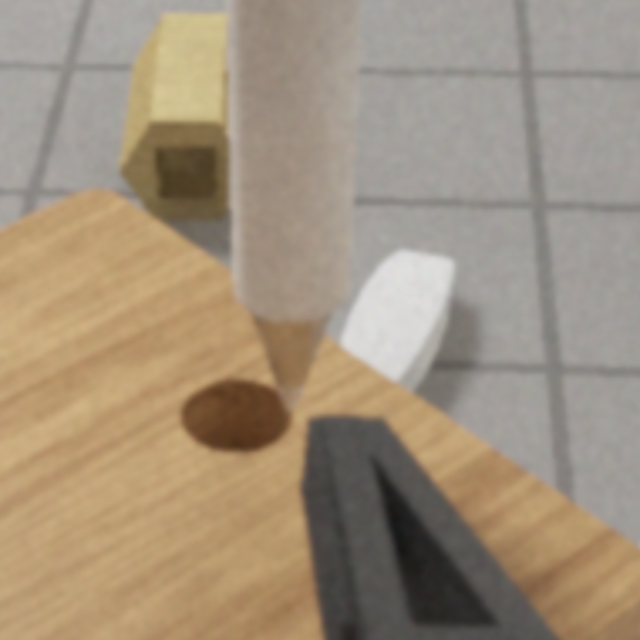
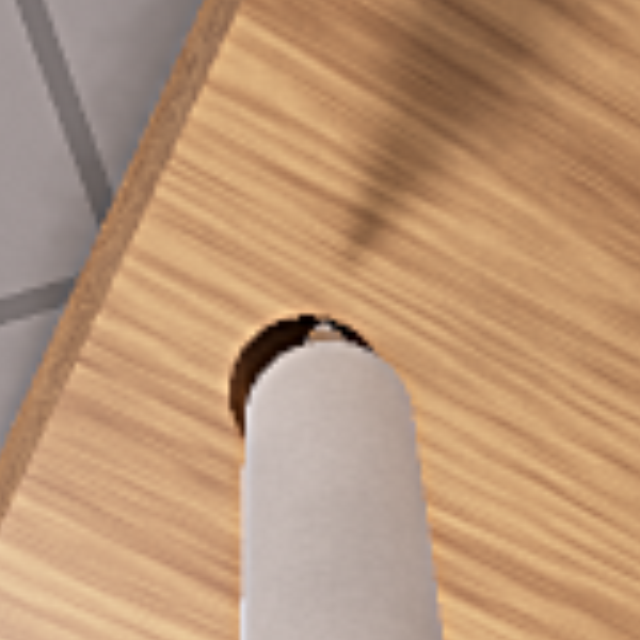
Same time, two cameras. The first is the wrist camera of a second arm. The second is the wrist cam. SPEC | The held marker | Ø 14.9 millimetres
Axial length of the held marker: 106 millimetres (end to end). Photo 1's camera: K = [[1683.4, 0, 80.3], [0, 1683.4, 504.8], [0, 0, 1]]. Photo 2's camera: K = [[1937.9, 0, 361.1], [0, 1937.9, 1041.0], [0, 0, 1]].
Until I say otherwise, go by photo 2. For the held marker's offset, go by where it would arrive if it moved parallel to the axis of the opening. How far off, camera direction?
9 mm too close to the camera.
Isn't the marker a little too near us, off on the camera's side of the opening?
Yes
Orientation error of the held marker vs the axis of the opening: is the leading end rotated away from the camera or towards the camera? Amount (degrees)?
towards, 1°
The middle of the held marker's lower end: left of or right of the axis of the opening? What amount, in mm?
right, 1 mm
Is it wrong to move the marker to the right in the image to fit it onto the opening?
Yes
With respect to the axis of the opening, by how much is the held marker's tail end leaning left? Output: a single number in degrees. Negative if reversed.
-1
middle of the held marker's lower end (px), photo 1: (290, 407)
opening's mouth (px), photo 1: (236, 415)
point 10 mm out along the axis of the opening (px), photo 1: (236, 360)
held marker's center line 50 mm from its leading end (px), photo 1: (292, 89)
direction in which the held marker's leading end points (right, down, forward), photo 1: [0.08, 0.70, 0.70]
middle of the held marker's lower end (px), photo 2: (324, 330)
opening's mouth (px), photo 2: (308, 394)
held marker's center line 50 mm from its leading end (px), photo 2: (338, 584)
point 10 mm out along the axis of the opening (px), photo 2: (307, 436)
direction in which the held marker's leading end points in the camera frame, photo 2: [-0.04, -0.66, 0.75]
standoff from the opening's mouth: 5 mm
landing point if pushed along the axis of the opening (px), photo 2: (324, 310)
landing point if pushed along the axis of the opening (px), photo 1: (289, 436)
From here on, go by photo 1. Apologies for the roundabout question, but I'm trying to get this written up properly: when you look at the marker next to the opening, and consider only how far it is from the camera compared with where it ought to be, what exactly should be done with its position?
Move it farther from the camera
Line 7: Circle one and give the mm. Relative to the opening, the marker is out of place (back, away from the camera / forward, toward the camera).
Forward, toward the camera, 4 mm
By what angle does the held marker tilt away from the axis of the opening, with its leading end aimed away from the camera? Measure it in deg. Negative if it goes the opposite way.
1
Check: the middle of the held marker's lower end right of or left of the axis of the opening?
right
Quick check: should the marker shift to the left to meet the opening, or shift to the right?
It should shift to the left.
